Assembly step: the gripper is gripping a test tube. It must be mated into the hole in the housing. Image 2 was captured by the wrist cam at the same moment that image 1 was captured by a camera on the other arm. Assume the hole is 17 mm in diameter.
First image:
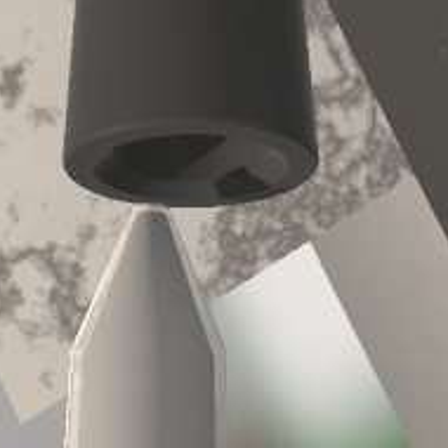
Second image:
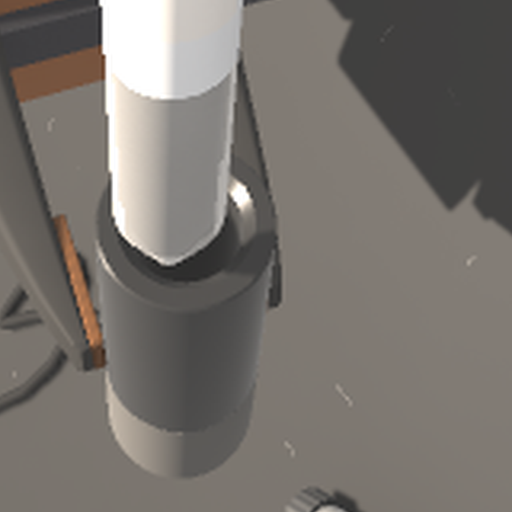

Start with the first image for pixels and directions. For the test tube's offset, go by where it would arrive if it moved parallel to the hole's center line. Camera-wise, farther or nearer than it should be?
Farther
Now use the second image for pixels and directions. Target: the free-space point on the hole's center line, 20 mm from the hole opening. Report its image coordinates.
[188, 146]
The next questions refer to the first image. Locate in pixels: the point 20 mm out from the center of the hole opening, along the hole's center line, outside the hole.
[192, 392]
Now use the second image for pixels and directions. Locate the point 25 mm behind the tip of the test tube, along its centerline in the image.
[170, 157]
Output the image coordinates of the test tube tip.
[169, 252]
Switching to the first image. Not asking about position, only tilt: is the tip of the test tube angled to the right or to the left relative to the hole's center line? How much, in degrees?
0°
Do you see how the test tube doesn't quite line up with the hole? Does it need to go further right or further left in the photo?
It needs to go further right.
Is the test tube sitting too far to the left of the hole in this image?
Yes
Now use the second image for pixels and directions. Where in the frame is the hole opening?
[185, 220]
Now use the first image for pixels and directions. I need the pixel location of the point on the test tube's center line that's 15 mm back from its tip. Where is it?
[148, 367]
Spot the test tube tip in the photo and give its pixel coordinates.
[151, 207]
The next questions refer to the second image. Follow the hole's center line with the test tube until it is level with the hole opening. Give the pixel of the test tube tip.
[169, 260]
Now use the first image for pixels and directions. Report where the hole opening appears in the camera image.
[190, 170]
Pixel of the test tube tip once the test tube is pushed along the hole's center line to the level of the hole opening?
[151, 185]
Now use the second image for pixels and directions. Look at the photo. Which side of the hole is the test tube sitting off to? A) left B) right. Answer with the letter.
A
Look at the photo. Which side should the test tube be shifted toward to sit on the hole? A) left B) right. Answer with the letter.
B
